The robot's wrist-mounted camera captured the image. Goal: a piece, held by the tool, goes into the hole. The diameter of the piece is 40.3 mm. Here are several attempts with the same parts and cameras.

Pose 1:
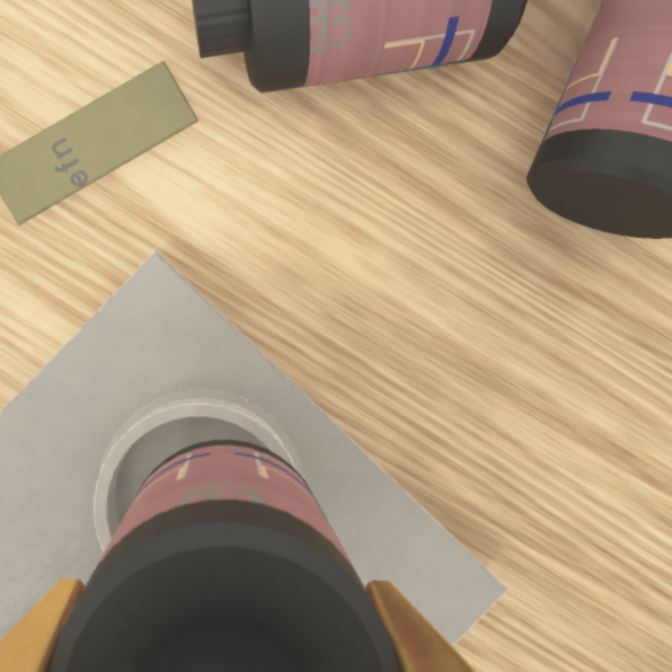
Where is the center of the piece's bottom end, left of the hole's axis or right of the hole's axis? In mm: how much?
6 mm right
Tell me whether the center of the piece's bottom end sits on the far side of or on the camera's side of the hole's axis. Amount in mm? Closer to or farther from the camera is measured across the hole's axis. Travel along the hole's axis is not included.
1 mm to the far side
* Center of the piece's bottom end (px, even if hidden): [224, 534]
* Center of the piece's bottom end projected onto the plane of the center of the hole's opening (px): [224, 516]

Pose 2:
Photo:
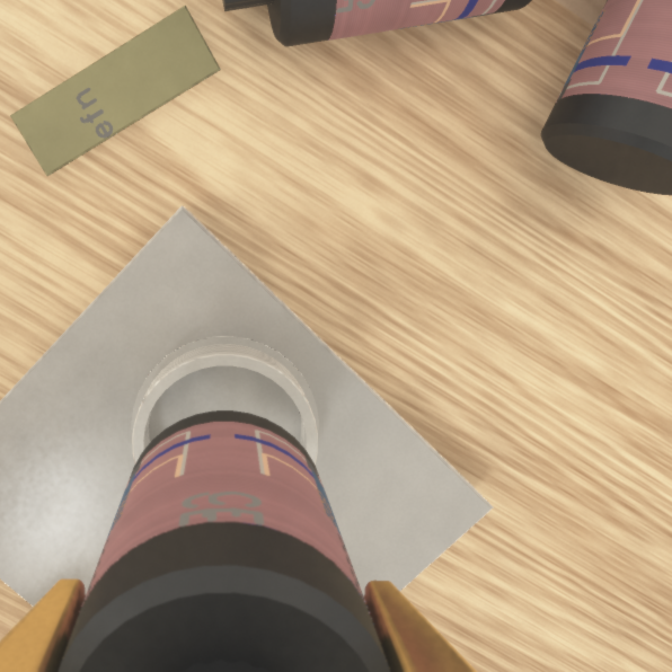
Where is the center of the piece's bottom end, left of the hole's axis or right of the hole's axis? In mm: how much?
0 mm
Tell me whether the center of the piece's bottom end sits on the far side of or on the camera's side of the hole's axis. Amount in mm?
0 mm
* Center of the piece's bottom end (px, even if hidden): [224, 501]
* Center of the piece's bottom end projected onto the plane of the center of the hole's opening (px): [225, 445]

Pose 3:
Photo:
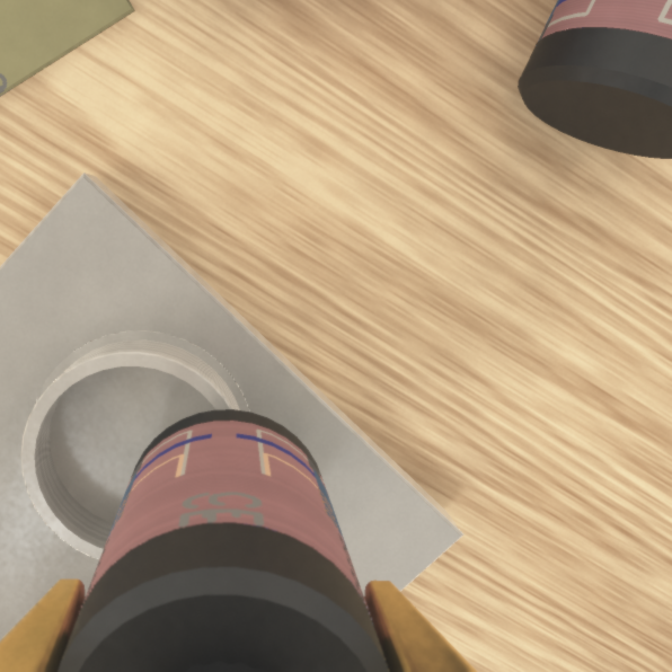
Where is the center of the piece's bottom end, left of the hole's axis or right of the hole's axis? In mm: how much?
21 mm right
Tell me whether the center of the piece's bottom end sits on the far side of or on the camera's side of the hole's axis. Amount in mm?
3 mm to the far side
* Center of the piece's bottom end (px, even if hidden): [226, 499]
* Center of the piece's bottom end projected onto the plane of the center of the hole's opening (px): [226, 490]

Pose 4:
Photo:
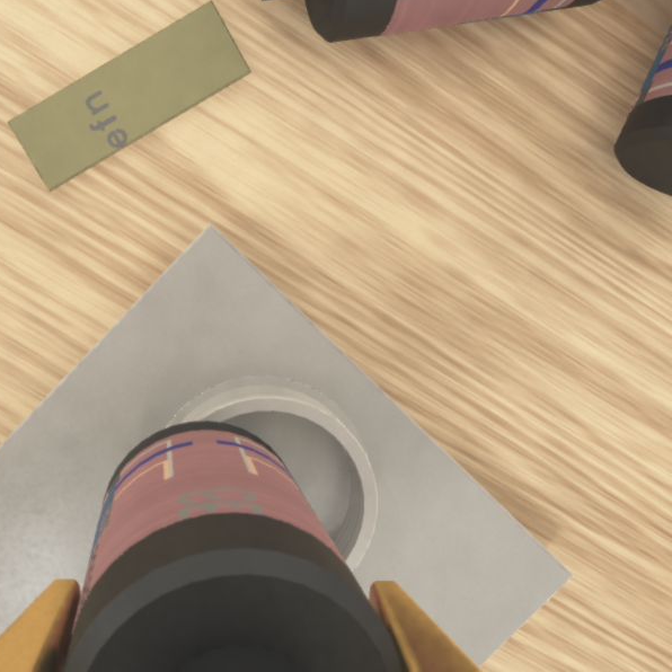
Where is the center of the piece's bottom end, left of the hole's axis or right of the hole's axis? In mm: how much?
14 mm left
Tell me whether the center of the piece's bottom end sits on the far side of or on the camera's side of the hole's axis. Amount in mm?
2 mm to the camera's side
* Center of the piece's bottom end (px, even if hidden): [201, 513]
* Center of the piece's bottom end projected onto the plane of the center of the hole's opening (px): [200, 507]

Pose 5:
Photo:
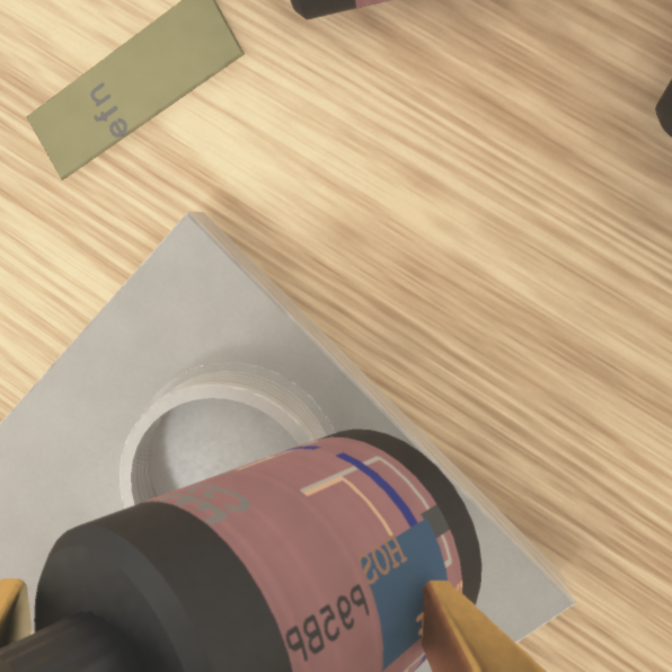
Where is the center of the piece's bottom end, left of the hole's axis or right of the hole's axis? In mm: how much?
33 mm right
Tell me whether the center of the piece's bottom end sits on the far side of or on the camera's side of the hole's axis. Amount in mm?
10 mm to the camera's side
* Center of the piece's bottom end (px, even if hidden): [381, 532]
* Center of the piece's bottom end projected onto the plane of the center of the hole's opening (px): [381, 504]

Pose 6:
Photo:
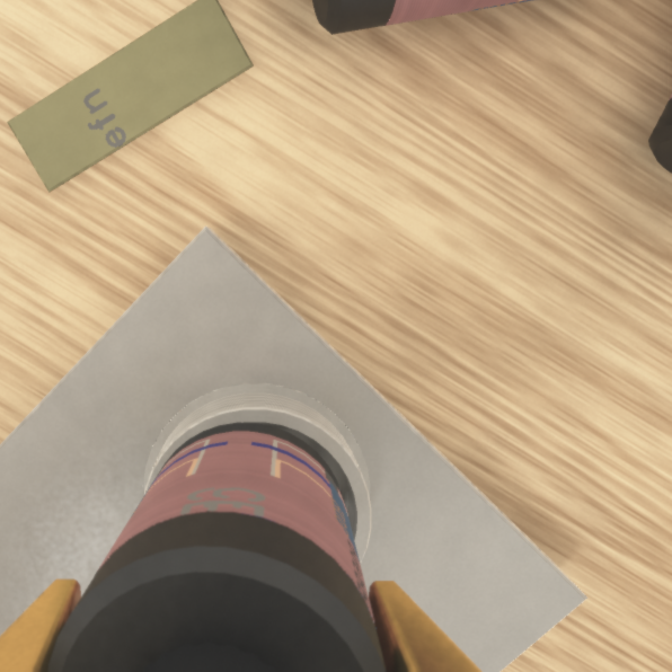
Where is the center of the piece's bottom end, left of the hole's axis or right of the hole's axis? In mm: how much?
2 mm left
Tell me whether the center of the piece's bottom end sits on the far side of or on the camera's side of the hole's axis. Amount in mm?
1 mm to the camera's side
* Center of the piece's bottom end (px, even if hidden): [246, 515]
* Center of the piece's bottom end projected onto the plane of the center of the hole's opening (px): [247, 512]

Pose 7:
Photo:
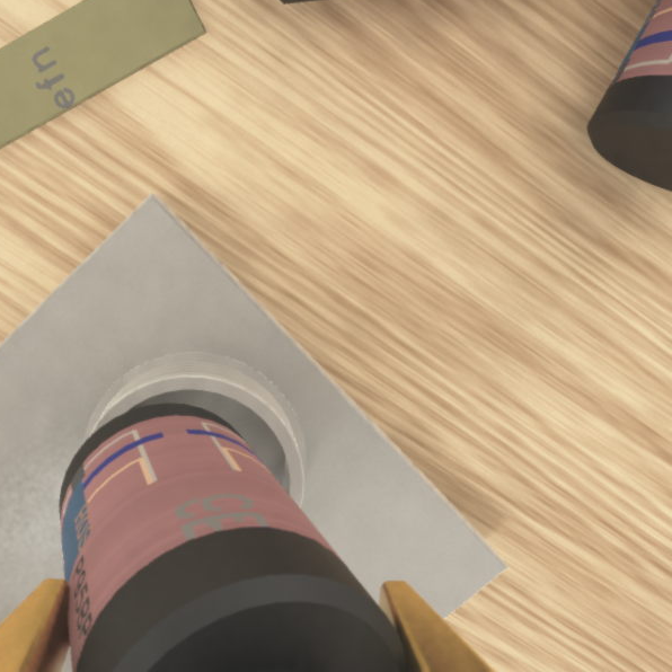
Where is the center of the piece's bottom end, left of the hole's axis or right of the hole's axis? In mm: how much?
6 mm left
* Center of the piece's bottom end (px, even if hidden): [160, 493]
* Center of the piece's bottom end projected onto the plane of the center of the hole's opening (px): [162, 482]

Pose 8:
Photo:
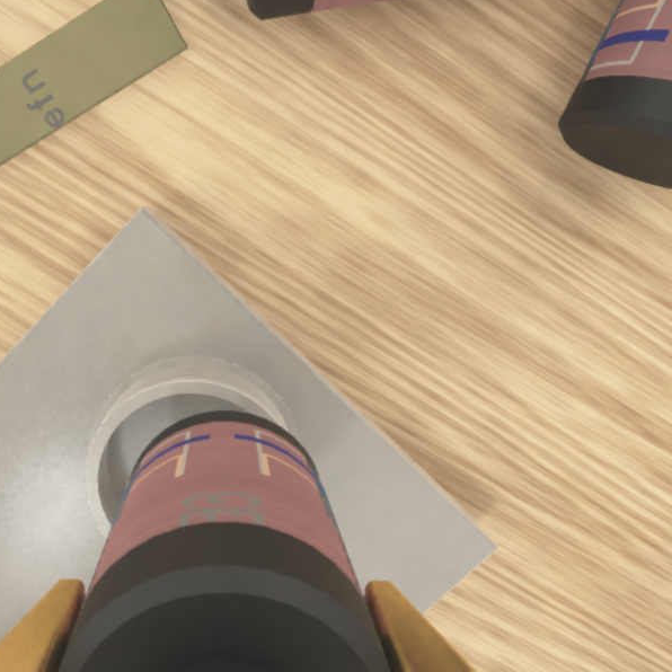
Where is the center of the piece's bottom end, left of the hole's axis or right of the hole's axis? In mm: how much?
7 mm right
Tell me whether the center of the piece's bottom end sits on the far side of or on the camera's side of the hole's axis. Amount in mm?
2 mm to the camera's side
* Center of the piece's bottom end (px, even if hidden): [224, 501]
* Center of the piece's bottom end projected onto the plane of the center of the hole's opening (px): [224, 479]
